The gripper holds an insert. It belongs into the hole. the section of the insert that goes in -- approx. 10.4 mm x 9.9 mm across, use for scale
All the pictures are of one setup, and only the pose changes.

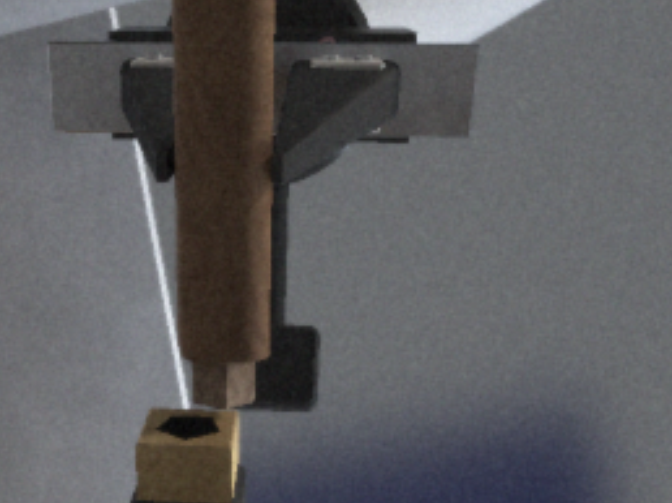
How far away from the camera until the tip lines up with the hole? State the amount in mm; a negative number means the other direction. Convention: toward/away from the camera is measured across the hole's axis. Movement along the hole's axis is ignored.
-6.3
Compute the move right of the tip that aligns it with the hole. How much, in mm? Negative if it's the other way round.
-5.5
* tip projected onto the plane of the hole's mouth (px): (222,412)
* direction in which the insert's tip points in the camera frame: [0.01, 0.94, 0.34]

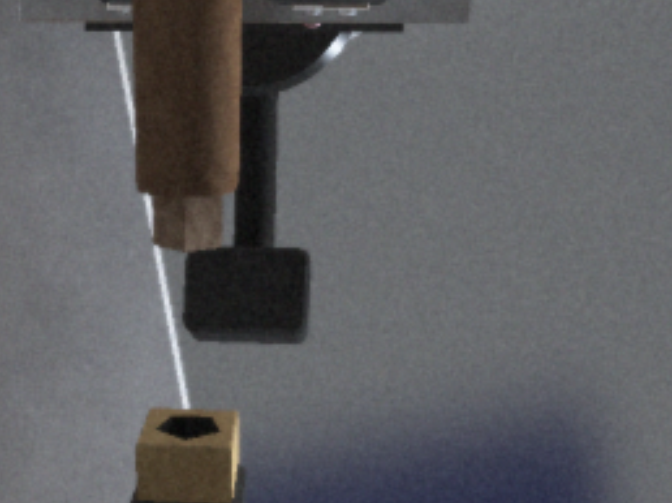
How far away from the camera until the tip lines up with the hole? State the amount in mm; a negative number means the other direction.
0.0
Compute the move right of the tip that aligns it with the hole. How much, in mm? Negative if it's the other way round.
0.0
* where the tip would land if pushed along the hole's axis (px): (189,426)
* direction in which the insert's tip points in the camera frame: [0.00, 0.91, 0.42]

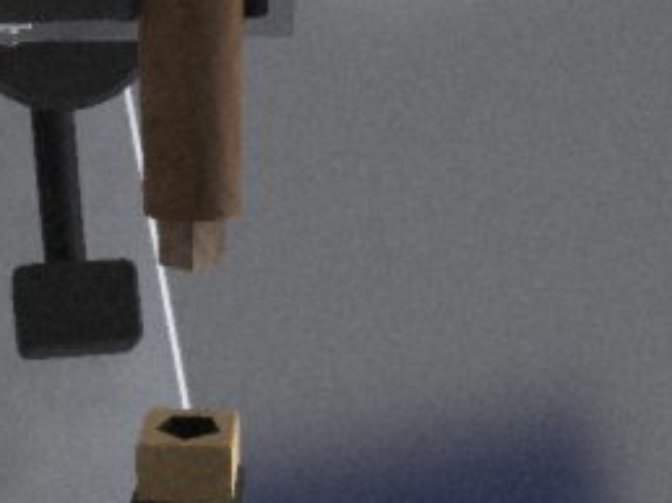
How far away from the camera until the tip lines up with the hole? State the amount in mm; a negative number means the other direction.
-3.4
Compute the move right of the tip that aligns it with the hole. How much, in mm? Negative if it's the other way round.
-0.4
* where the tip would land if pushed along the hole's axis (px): (191,418)
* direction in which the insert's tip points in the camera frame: [0.01, 0.88, 0.47]

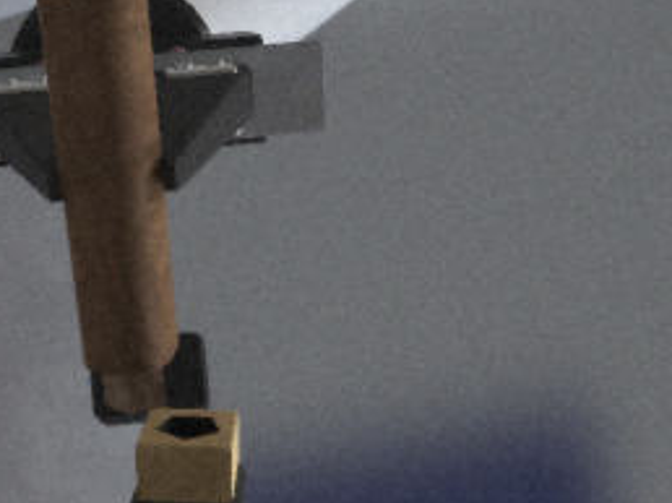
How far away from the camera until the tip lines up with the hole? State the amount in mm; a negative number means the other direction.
-9.3
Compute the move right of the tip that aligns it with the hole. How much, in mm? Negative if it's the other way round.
8.5
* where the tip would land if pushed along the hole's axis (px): (138,405)
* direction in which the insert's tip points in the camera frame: [0.08, 0.91, 0.41]

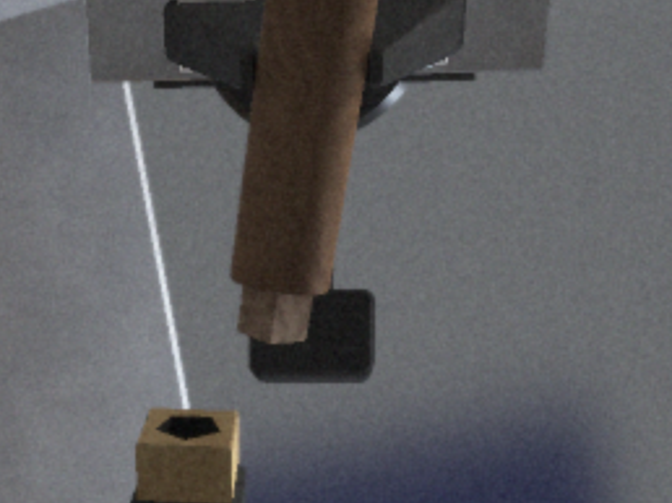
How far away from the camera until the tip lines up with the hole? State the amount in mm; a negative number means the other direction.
5.3
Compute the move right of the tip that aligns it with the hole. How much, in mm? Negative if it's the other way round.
-12.7
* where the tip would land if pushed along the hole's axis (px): (268,440)
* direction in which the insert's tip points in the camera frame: [-0.11, 0.90, 0.41]

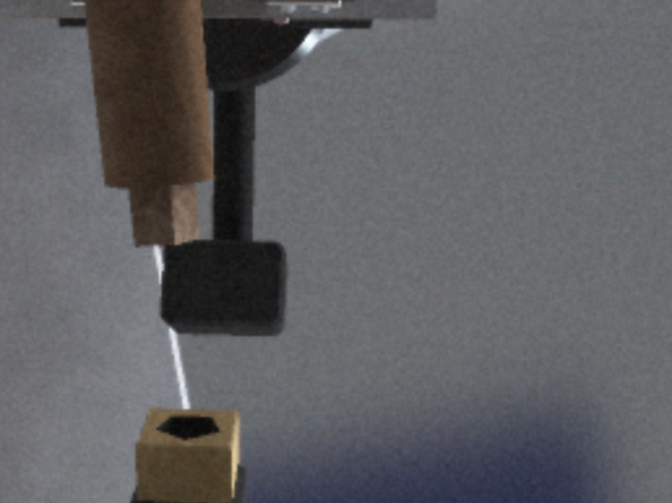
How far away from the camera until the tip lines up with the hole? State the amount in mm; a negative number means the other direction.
-1.2
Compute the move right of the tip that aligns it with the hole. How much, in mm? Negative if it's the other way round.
3.7
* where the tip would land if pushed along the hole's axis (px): (166,423)
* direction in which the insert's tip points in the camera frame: [0.09, 0.94, 0.32]

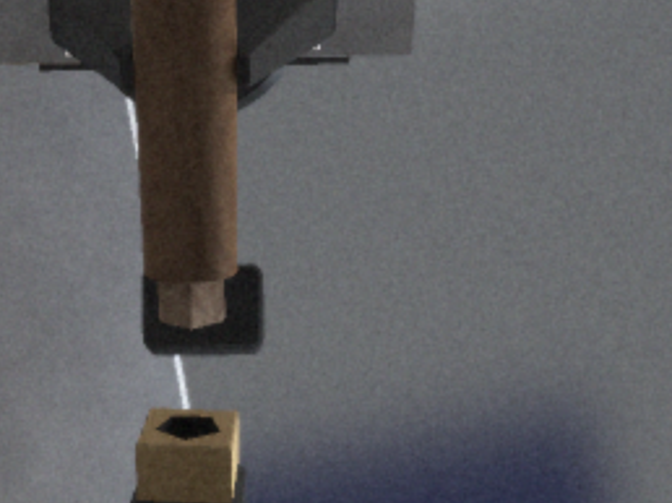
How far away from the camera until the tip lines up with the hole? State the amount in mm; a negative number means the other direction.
-4.4
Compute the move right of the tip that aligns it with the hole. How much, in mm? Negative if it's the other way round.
-0.5
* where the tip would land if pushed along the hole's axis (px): (192,416)
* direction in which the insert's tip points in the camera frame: [0.02, 0.89, 0.45]

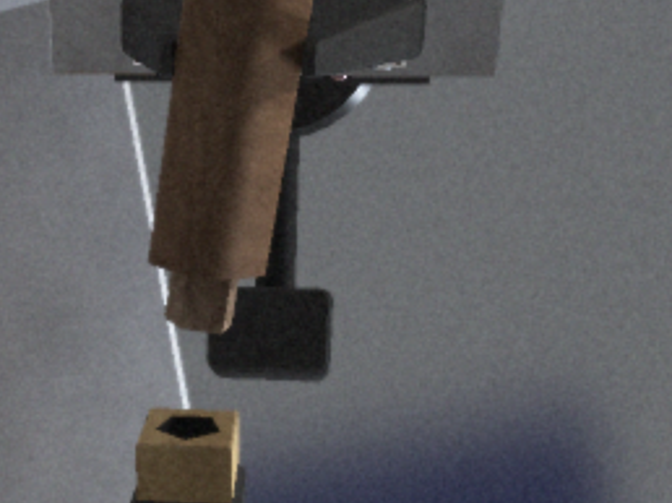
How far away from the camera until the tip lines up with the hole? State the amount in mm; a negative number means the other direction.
4.2
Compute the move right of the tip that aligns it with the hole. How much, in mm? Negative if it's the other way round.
-1.5
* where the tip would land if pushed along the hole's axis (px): (198,436)
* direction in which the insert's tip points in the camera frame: [-0.15, 0.93, 0.33]
